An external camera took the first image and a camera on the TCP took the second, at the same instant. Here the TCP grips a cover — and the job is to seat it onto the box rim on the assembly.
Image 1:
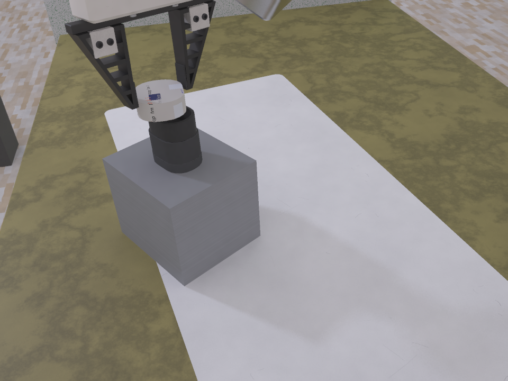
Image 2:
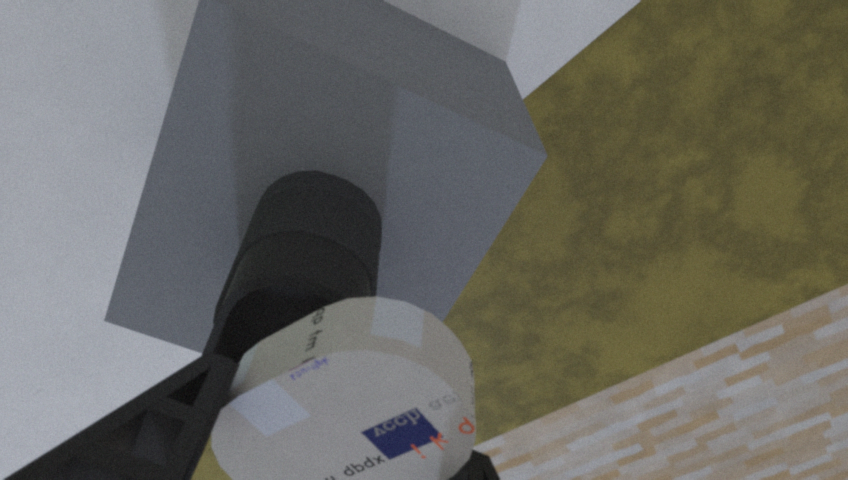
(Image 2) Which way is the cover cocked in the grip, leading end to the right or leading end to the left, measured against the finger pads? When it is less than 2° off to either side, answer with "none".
none
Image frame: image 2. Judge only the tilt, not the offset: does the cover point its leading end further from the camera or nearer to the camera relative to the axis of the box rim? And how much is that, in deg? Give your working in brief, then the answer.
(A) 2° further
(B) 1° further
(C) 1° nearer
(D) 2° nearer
If it were straight, the cover would be seen about 44° from end-on
It's seen about 46° from end-on
Its rear end leans 46 - 44 = 2° further from the camera, so its leading end points nearer to the camera
=> D
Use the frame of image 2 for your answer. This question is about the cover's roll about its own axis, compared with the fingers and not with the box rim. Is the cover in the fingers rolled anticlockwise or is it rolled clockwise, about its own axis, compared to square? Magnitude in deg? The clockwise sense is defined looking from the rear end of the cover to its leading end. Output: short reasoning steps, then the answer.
Across its leading end, its midline runs from x=291, y=323 to x=406, y=439
Square in the fingers, that would run from x=263, y=351 to x=436, y=416
So it's rolled about 30° clockwise
=> Clockwise, 30°
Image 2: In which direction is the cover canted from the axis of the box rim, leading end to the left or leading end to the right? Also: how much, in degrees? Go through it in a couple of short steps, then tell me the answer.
Leading end at x=352, y=385
10 mm back along its center line: x=344, y=424
If it were straight, that would be at x=348, y=423
The difference has a component of 3.3 px to the left
At about 5.47 px/mm, that's 3.3 / 5.47 = 0.6 mm
Its rear end leans asin(0.6 / 10) = 3° that way, so its leading end points to the right
=> Right, 3°
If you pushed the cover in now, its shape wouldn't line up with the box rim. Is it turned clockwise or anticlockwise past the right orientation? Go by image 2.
It's turned clockwise past it.
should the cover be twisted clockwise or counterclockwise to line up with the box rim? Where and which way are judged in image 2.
counterclockwise
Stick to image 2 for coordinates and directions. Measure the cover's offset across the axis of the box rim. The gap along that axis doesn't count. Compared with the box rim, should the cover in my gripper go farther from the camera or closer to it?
It should go farther from the camera.
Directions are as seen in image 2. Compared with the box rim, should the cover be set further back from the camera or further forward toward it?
Further back
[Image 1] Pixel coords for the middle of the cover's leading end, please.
x=161, y=108
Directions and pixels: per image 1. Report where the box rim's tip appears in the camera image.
x=170, y=112
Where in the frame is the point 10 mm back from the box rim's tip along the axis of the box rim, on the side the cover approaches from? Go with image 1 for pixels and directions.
x=168, y=100
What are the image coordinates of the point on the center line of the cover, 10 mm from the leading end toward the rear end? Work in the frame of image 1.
x=159, y=96
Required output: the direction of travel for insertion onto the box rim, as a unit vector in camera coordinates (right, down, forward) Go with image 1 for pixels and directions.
[0.05, 0.80, 0.60]
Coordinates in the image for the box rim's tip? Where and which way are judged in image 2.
x=281, y=357
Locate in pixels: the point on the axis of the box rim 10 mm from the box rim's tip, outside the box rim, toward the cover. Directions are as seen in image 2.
x=272, y=390
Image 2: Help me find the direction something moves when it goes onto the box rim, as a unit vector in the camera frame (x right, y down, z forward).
[-0.02, -0.52, 0.86]
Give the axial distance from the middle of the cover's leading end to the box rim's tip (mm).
12.0 mm
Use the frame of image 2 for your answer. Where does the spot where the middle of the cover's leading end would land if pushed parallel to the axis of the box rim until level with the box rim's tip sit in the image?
x=357, y=344
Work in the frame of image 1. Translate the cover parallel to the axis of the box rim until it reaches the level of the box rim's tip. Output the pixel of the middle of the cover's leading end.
x=163, y=122
